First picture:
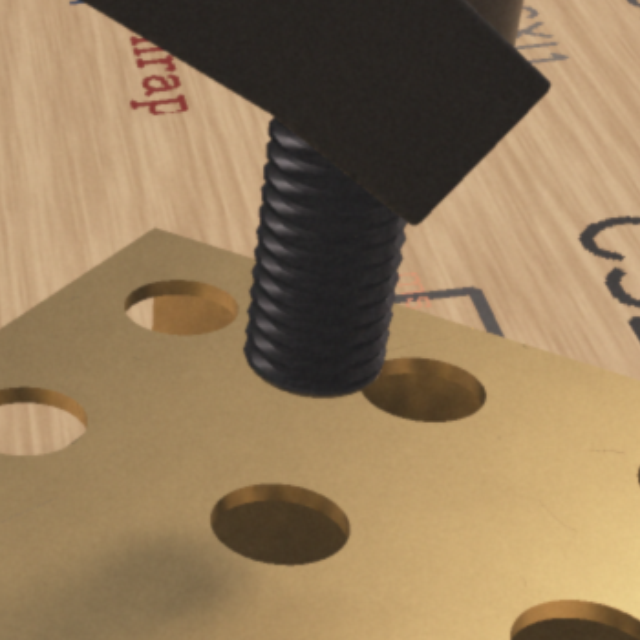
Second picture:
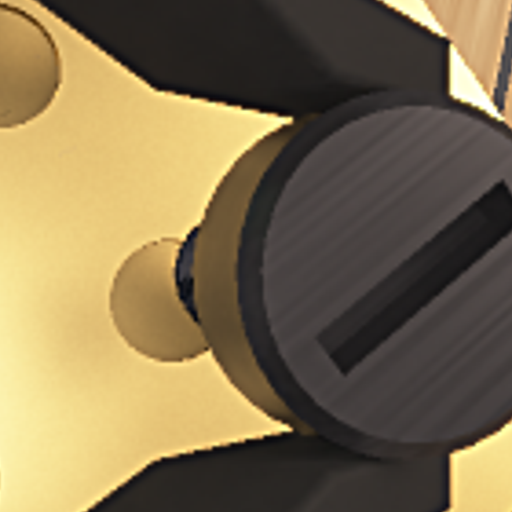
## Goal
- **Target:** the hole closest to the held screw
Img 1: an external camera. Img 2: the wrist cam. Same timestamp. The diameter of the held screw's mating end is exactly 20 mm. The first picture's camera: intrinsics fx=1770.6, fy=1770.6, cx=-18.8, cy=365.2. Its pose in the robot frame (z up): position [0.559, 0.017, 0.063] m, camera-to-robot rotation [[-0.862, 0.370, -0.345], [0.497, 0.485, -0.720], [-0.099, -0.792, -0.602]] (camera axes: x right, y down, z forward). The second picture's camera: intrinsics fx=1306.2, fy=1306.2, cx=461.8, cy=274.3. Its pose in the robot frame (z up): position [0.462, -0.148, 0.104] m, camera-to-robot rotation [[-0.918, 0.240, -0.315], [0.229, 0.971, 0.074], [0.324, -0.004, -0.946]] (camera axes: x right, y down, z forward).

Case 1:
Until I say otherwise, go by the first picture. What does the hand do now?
Swing the held screw's back end 5 degrees away from the camera, pivoting on its tip. Shift the held screw 2.6 mm left and 3.7 mm towards the camera. Then push it straight in.
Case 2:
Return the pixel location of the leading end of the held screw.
(313, 360)
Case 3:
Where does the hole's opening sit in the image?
(279, 523)
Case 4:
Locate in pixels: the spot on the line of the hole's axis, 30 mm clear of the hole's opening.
(295, 348)
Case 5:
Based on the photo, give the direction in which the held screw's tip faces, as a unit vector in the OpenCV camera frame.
[0.00, 0.81, 0.59]
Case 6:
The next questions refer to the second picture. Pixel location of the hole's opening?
(172, 300)
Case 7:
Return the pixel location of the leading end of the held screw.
(237, 274)
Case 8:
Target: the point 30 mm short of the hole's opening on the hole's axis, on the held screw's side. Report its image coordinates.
(218, 286)
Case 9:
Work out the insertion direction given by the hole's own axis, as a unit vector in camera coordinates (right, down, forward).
[-0.43, 0.09, 0.90]
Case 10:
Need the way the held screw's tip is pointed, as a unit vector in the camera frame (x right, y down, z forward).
[-0.42, 0.00, 0.91]
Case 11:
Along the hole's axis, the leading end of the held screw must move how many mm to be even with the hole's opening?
26.2 mm
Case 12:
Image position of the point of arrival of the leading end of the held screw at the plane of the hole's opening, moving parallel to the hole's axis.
(195, 288)
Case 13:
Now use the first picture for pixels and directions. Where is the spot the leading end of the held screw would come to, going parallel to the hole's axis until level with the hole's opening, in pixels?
(298, 510)
